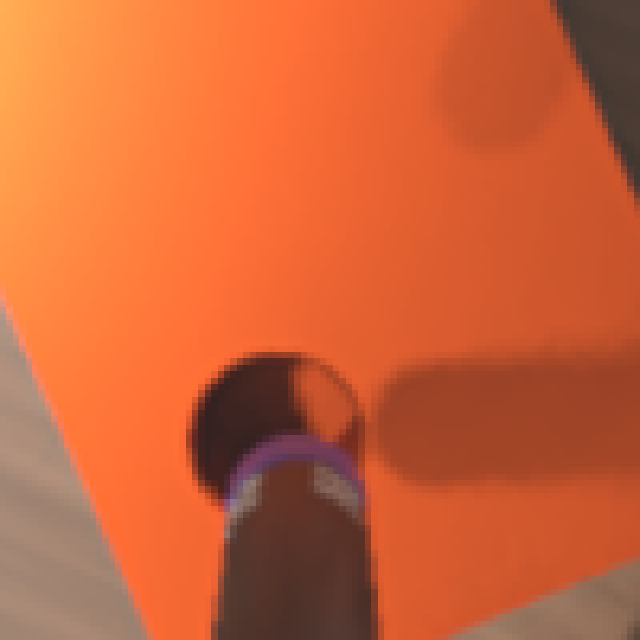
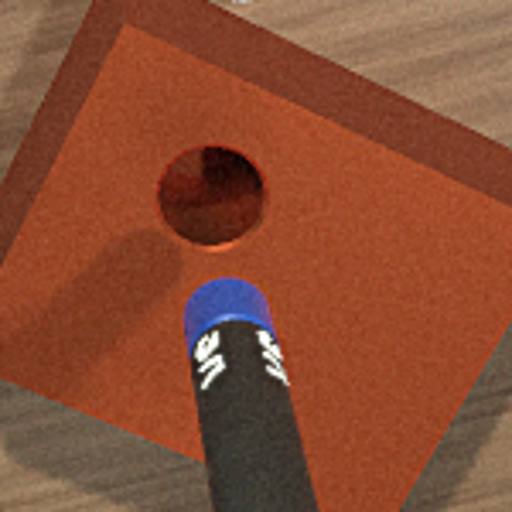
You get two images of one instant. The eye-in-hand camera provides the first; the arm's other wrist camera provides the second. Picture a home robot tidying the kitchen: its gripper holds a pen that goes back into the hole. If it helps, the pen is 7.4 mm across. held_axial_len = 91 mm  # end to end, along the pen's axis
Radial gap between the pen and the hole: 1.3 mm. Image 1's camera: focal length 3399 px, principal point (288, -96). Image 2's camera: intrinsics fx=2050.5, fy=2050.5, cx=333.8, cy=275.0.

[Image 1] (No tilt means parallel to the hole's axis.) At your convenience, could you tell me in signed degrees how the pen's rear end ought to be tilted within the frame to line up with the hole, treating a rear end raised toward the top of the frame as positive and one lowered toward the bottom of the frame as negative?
-2°
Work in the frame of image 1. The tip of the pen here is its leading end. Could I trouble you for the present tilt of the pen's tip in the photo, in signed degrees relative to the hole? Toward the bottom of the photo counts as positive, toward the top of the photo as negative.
+2°
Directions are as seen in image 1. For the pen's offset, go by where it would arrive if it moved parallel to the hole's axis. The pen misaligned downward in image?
No
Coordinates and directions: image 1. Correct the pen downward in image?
Yes
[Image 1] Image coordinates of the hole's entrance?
(277, 440)
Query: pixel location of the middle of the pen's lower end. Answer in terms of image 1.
(297, 500)
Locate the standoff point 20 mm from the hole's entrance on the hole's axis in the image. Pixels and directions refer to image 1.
(266, 511)
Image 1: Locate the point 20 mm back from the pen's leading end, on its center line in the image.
(296, 575)
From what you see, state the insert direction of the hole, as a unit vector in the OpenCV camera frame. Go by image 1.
[0.03, -0.03, 1.00]
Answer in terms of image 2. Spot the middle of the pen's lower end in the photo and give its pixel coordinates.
(225, 312)
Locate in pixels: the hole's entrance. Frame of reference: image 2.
(212, 198)
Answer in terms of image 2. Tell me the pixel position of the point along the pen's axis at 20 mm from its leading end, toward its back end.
(248, 424)
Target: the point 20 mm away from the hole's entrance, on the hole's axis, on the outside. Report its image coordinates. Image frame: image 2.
(229, 277)
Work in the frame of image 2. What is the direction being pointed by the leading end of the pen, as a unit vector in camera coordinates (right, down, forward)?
[-0.13, -0.41, 0.90]
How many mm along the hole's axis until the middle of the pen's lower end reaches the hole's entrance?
22.8 mm
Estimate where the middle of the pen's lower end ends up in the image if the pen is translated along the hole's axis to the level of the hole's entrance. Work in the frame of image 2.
(205, 218)
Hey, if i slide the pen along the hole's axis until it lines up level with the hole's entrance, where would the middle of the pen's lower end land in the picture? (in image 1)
(306, 421)
